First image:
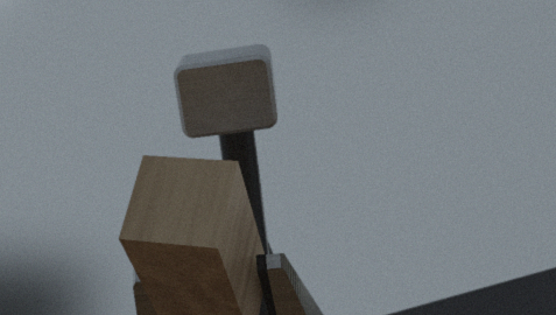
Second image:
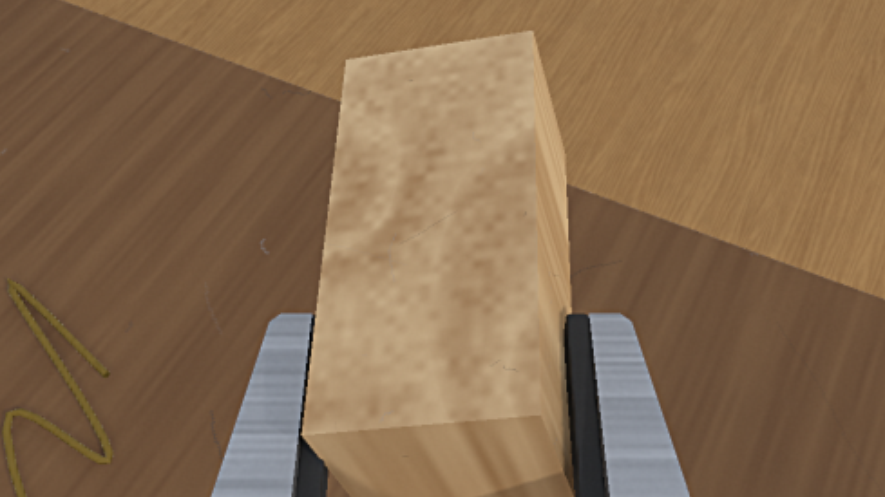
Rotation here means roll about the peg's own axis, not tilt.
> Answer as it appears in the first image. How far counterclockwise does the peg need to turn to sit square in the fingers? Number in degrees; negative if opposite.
14
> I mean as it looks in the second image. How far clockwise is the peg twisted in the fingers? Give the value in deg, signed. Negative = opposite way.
-14
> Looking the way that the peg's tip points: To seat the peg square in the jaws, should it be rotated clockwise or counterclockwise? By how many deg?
clockwise, 14°
